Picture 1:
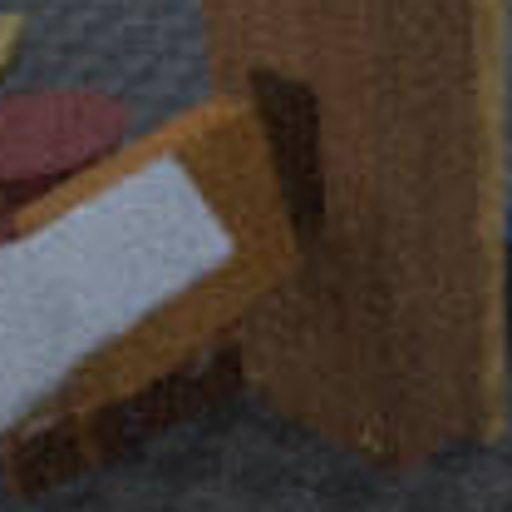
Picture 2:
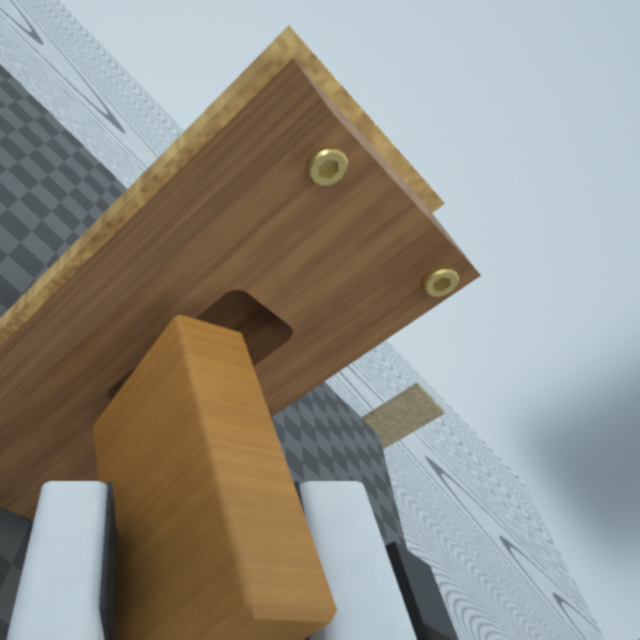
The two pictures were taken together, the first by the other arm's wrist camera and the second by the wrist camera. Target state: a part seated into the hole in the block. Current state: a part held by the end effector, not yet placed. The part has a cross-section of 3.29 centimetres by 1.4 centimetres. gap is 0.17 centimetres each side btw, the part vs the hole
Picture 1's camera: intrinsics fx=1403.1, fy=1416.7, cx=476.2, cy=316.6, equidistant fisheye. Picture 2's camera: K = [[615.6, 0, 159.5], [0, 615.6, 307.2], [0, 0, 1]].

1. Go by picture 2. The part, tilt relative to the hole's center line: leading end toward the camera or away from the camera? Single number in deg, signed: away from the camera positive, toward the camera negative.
-5

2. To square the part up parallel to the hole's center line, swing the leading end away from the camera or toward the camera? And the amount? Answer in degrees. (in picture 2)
Away, 5°

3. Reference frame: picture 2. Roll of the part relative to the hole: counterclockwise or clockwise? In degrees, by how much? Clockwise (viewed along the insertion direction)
Counterclockwise, 14°

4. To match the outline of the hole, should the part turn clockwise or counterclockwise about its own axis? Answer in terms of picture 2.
Clockwise

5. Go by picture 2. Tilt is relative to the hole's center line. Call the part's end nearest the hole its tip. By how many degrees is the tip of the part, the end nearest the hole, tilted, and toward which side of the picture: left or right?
5° to the left

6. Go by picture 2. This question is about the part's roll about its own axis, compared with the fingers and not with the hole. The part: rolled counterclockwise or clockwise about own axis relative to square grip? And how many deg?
Clockwise, 29°

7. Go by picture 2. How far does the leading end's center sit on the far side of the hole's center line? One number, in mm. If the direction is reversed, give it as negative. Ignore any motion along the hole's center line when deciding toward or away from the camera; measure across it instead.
-2

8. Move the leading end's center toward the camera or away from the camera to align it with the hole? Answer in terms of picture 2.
Away
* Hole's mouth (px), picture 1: (290, 165)
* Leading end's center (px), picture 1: (255, 183)
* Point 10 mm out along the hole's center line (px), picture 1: (249, 187)
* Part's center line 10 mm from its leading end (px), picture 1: (219, 207)
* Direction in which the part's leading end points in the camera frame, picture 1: [0.54, -0.48, 0.69]
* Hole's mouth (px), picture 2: (196, 365)
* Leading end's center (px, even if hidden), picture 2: (162, 378)
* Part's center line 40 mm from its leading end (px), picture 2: (208, 601)
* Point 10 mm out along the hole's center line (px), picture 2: (202, 404)
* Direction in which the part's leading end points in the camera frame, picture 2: [-0.15, -0.69, 0.71]
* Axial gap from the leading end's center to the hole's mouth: 4 mm
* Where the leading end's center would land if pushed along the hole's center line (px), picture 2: (161, 363)
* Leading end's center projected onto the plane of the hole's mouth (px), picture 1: (271, 175)

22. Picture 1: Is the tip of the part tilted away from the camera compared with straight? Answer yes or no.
yes

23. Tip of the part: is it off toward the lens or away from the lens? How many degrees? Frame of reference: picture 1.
Away from the lens, 6°

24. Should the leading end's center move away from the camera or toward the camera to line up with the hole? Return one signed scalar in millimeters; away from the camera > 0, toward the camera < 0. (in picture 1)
-7

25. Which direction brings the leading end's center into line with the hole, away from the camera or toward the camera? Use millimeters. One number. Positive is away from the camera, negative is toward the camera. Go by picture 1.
-7
